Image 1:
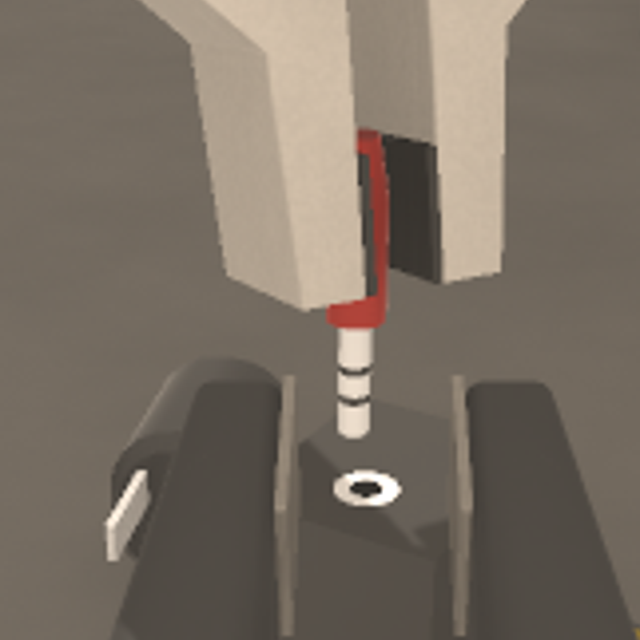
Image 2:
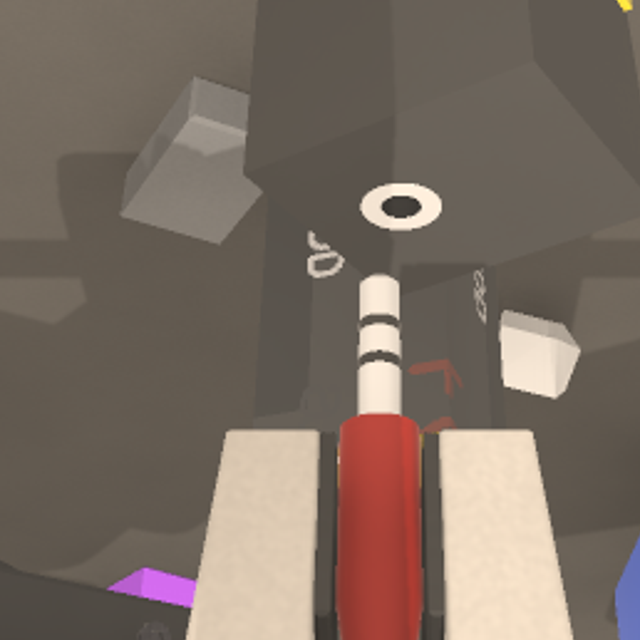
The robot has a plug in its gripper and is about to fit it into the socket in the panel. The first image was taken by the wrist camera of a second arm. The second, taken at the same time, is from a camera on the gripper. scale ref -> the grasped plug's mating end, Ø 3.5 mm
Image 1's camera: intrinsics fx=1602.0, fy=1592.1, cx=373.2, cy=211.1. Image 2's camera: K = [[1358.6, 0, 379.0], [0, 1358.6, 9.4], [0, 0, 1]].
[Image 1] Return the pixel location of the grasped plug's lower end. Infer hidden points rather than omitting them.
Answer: (353, 433)
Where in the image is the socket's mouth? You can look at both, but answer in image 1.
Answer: (366, 488)
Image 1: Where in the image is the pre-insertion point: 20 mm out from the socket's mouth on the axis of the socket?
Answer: (370, 327)
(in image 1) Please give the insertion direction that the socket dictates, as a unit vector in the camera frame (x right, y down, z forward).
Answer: [-0.02, 0.94, 0.35]
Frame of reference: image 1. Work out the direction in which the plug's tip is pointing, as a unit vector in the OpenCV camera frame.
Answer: [-0.02, 0.94, 0.35]
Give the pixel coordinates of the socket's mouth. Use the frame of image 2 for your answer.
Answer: (401, 206)
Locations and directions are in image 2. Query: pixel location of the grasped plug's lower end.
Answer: (379, 281)
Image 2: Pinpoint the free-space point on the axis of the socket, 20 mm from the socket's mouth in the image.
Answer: (403, 409)
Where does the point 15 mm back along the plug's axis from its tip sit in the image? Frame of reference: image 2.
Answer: (379, 442)
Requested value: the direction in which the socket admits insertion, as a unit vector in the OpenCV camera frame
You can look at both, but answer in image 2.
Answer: [0.00, -0.73, 0.68]
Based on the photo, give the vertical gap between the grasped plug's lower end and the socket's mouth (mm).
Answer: 7.7
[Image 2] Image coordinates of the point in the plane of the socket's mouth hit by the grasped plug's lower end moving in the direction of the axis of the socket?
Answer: (379, 208)
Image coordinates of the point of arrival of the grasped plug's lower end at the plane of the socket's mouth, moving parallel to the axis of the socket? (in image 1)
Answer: (351, 494)
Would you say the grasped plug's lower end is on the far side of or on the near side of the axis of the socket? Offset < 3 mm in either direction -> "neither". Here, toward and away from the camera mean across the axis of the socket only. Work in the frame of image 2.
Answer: neither
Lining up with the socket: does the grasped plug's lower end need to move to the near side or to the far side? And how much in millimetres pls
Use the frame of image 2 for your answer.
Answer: 0.3 mm to the near side
